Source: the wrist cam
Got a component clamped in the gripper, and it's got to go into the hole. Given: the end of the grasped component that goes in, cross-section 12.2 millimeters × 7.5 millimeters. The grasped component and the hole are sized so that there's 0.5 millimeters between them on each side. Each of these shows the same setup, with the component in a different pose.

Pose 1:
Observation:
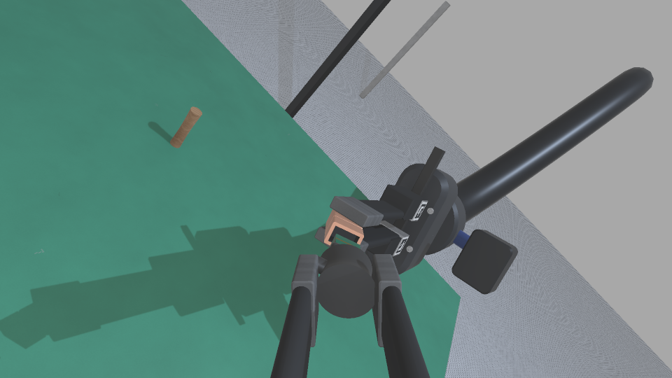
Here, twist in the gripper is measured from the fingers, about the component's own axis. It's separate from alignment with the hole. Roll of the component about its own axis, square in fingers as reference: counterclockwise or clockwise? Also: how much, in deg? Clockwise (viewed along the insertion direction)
27 degrees clockwise
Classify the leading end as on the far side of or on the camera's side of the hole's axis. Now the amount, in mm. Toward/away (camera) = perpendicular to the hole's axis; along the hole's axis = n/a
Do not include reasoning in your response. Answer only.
0.0 mm
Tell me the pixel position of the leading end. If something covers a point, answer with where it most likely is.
(344, 245)
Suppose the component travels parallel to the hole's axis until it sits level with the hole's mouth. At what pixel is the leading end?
(344, 238)
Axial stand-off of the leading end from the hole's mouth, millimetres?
10.1 mm

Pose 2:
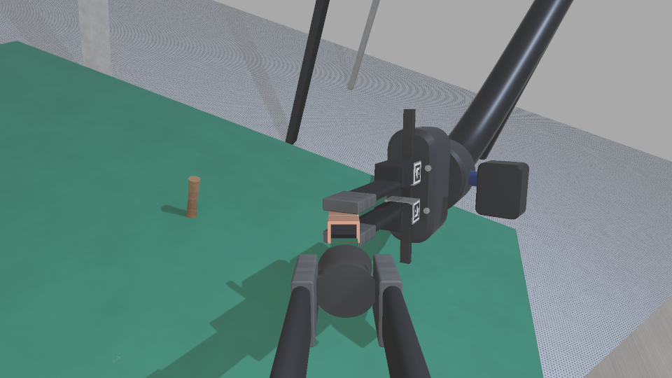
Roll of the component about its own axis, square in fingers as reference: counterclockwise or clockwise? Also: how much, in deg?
0 degrees
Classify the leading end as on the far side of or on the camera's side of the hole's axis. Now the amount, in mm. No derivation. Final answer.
0.0 mm
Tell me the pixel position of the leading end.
(344, 245)
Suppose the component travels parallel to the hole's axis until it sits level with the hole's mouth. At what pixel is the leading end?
(343, 232)
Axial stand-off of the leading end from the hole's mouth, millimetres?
21.1 mm

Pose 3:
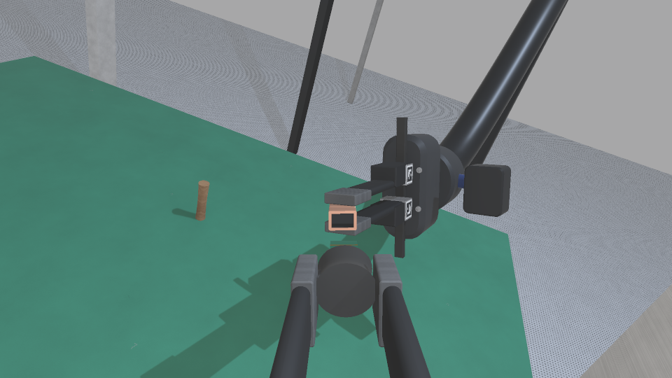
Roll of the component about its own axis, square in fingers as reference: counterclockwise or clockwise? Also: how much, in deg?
0 degrees
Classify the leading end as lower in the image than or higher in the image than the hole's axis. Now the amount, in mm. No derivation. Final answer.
0.3 mm lower
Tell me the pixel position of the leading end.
(343, 248)
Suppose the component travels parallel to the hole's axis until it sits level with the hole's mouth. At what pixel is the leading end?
(342, 221)
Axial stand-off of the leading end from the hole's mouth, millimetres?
Unclear when looking along the axis: about 36 to 61 mm. A look from the side would settle it.

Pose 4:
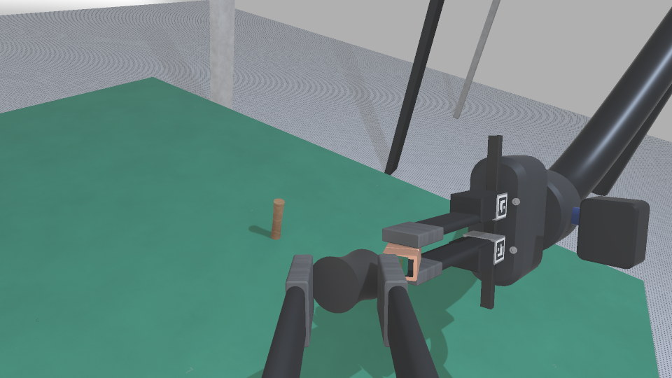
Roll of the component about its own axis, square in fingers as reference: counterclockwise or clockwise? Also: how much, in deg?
3 degrees clockwise
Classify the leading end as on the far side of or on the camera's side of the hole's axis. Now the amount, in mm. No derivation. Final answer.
3.4 mm to the camera's side
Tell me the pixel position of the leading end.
(395, 263)
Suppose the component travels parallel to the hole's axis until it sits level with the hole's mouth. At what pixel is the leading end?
(397, 259)
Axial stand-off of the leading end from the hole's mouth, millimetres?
6.9 mm

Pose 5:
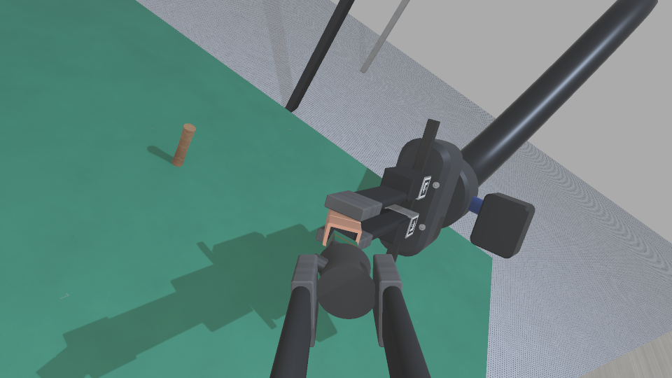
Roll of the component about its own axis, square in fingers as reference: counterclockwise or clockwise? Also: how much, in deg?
30 degrees clockwise
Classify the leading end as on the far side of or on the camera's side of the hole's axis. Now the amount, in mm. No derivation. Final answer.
0.1 mm to the camera's side
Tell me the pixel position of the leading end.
(341, 242)
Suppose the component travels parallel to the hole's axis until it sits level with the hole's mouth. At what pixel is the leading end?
(341, 237)
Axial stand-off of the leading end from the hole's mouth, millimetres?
5.5 mm

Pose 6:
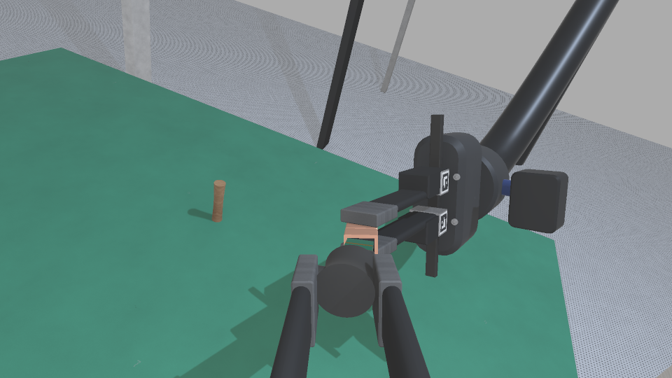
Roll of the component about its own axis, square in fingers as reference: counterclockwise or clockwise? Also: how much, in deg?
5 degrees clockwise
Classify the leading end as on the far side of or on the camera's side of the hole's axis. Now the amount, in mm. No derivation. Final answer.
2.6 mm to the camera's side
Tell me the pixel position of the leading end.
(360, 247)
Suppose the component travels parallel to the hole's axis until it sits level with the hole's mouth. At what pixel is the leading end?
(360, 241)
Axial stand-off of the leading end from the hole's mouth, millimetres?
8.4 mm

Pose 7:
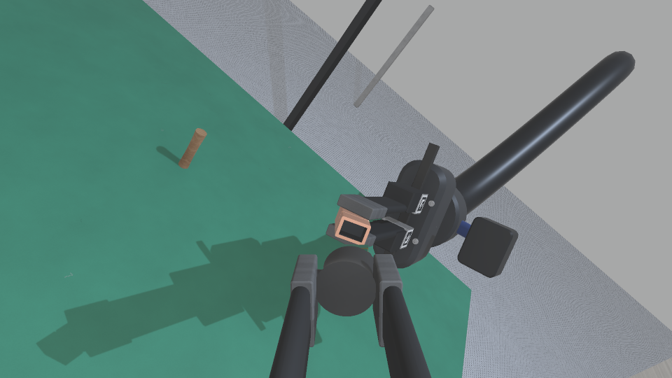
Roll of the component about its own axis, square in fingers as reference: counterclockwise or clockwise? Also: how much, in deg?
1 degree counterclockwise
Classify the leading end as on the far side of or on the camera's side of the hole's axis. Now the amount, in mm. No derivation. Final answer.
2.0 mm to the far side
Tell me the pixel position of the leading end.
(355, 252)
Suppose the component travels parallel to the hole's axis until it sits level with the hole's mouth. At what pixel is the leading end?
(352, 234)
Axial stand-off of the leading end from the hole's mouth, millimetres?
29.1 mm

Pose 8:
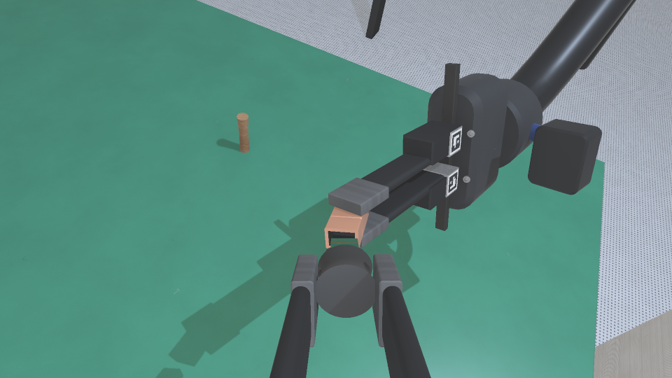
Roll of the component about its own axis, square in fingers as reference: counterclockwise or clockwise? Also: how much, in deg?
1 degree clockwise
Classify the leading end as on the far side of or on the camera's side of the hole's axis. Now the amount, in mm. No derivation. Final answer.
3.6 mm to the camera's side
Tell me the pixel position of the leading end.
(344, 245)
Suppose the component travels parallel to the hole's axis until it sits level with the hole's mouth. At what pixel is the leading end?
(347, 235)
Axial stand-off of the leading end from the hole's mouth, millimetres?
9.0 mm
